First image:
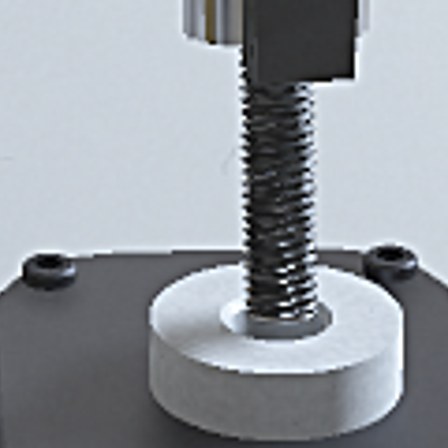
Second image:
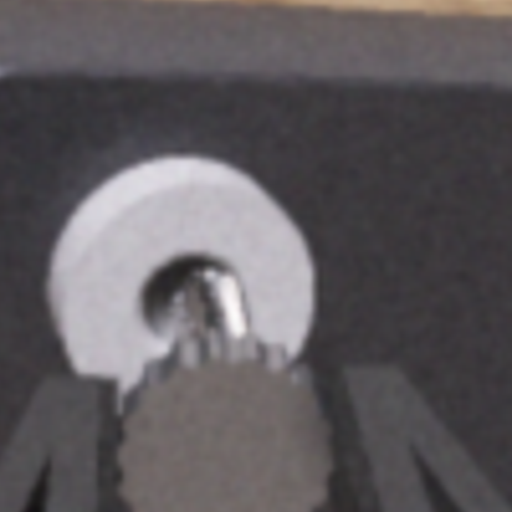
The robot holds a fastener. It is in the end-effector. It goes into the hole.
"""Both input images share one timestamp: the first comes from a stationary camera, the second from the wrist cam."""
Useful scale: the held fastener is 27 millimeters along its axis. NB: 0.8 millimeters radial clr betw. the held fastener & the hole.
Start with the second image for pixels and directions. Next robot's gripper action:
Swing the fastener's back end 13° right, pivoting on its tip. Shift the fastener 1.3 mm left. Then guide it straight in.
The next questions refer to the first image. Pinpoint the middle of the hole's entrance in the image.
[276, 316]
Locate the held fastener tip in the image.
[281, 315]
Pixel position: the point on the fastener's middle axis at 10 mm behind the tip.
[278, 192]
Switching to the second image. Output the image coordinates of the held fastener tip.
[209, 305]
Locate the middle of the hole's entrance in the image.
[191, 304]
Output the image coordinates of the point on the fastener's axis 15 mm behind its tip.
[218, 383]
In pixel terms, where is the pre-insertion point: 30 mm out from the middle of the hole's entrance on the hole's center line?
[305, 471]
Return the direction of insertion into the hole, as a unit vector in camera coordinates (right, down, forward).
[-0.33, -0.17, 0.93]
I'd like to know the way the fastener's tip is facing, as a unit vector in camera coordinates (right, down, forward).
[-0.11, -0.17, 0.98]
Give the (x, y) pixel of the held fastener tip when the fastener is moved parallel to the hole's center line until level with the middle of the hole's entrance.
[207, 302]
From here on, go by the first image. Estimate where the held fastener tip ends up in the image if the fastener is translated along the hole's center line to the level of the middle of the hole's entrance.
[280, 323]
